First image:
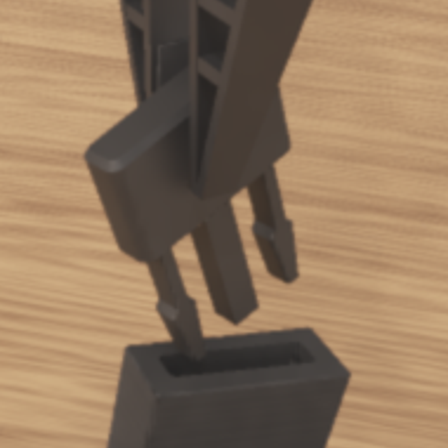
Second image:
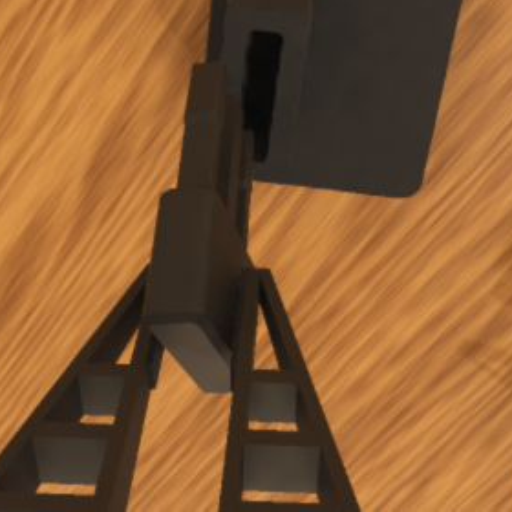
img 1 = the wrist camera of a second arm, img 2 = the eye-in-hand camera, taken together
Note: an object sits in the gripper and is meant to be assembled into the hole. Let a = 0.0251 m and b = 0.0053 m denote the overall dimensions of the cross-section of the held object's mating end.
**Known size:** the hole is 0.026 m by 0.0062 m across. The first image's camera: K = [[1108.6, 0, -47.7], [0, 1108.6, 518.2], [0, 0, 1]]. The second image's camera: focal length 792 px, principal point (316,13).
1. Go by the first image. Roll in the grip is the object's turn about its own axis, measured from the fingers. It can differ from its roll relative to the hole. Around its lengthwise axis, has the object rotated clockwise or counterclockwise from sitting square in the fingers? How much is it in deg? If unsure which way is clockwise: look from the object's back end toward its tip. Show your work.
Across its tip, its midline runs from (185,355) to (288,269)
Square in the fingers, that would run from (177,348) to (297,276)
So it's rolled about 12° counterclockwise
So: 12° counterclockwise
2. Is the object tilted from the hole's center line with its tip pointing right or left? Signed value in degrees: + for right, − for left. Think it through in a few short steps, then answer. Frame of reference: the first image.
Tip at (237,312)
30 mm back along its center line: (196,168)
If it were straight, that would be at (282,134)
The difference has a component of 74.2 px left
At about 6.99 px/mm, that's 74.2 / 6.99 = 10.6 mm
Its back end leans asin(10.6 / 30) = 21° that way, so its tip points right
So: +21
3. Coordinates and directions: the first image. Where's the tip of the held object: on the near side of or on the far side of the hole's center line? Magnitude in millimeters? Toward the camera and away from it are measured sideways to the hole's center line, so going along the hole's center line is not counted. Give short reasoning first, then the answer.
The first image: tip at (237,312), hole at (237,358)
The second image: tip at (225,102), hole at (257,98)
Let g be the gap along the axis, d the offset away from the first image's camera, and s the offset to the right in the first image
s ≈ -1.9 mm
In the first image it looks 7.4 mm out along the axis: 0.85 g + 0.53 d = 7.4
In the second image it looks -5.4 mm across the axis (right is positive): -0.86 d + 0.51 s = -5.4
Solving: g = 5.5 mm, d = 5.2 mm
So: 5.2 mm to the far side
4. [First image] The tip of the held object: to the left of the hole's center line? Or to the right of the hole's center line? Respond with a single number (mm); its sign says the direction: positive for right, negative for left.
-1.9
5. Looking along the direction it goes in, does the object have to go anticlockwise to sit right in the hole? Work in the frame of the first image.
No
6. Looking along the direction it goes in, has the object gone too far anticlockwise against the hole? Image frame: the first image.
Yes
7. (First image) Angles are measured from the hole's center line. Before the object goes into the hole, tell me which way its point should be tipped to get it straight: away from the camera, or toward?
Toward
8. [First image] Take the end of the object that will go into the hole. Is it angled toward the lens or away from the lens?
Away from the lens
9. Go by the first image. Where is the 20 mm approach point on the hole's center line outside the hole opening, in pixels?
(266,248)
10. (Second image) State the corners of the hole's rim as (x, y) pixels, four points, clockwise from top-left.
(248,28), (284,33), (266,163), (232,159)
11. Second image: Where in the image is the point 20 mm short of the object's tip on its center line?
(215,208)
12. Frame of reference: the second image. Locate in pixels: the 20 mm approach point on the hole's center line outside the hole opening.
(248,155)
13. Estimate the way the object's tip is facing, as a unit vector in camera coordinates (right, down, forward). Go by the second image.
[0.00, -0.74, 0.67]
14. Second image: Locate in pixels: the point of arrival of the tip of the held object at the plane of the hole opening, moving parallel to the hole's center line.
(228,88)
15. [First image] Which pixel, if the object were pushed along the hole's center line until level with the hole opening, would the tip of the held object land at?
(230,340)
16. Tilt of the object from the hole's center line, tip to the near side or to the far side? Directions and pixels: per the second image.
Near side
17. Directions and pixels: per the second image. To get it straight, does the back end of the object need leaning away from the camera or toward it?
Toward the camera
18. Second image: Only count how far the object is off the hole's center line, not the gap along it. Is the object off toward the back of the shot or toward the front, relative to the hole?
Toward the front
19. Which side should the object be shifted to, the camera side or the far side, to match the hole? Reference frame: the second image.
The far side, 0.8 mm.
